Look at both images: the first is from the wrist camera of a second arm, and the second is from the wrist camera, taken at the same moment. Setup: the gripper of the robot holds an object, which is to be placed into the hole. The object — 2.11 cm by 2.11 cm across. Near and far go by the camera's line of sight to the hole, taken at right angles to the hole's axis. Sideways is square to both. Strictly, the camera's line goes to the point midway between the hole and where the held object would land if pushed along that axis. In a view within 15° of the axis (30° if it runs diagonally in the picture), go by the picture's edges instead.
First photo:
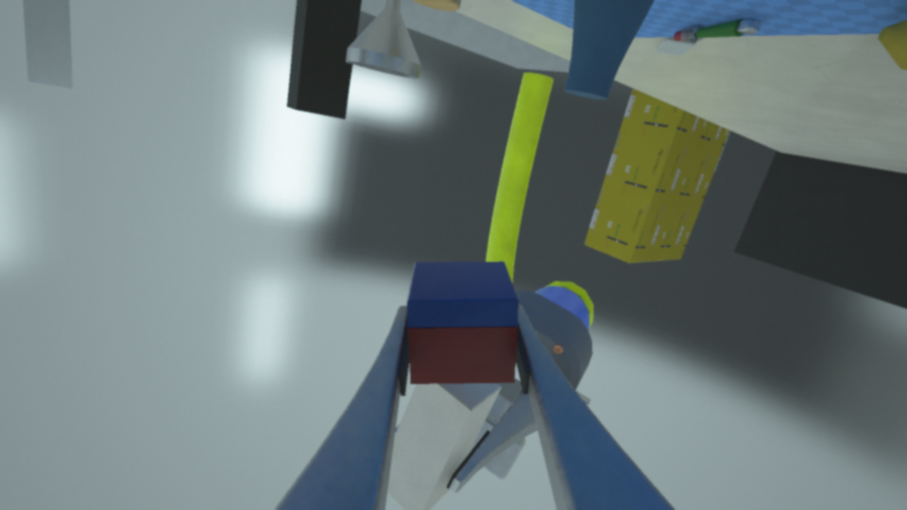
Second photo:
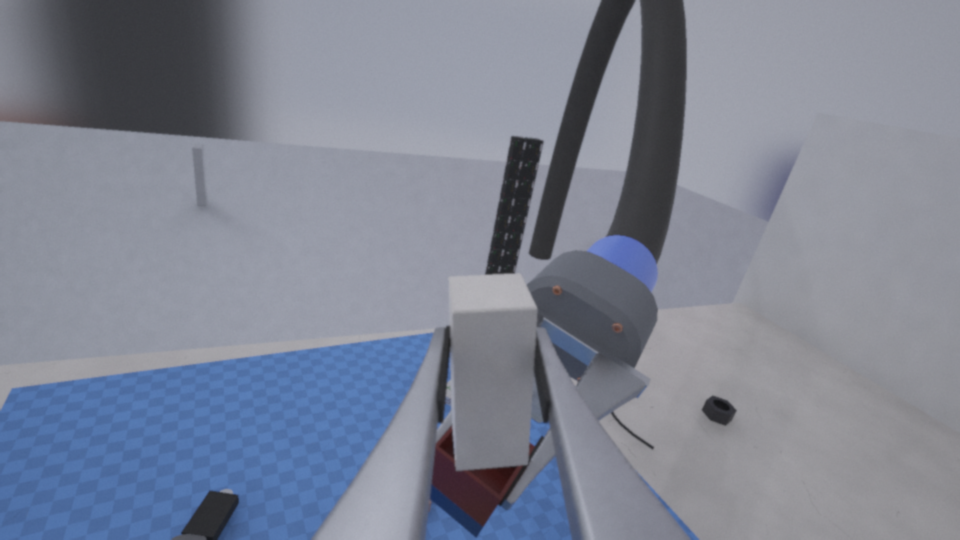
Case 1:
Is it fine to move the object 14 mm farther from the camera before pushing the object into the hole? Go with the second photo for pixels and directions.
Not yet. Swing the object's rear end 21° right, pivoting on its tip. Twist it 36° clockwise, as seen from its rear end. Then make that move, and push it straight in.
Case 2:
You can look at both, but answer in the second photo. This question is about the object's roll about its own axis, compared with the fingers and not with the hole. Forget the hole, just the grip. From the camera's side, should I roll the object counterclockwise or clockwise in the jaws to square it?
clockwise
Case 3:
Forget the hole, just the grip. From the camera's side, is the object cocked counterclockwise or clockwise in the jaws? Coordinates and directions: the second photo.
counterclockwise
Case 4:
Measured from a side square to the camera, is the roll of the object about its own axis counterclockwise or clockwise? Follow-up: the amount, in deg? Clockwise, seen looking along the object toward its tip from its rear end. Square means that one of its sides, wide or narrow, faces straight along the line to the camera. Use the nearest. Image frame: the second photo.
8° counterclockwise
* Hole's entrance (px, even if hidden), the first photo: (460, 355)
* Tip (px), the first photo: (463, 378)
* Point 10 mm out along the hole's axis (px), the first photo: (460, 383)
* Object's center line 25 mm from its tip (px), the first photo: (438, 432)
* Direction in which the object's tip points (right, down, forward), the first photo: [0.35, -0.87, -0.33]
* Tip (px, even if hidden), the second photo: (487, 442)
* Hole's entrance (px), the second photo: (486, 446)
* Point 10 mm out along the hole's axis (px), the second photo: (496, 428)
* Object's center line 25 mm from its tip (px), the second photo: (488, 376)
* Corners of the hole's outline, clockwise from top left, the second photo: (475, 405), (530, 446), (499, 494), (438, 446)
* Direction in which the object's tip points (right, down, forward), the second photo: [0.00, 0.92, 0.40]
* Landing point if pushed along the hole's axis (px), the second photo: (469, 474)
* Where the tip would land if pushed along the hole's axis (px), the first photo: (463, 332)
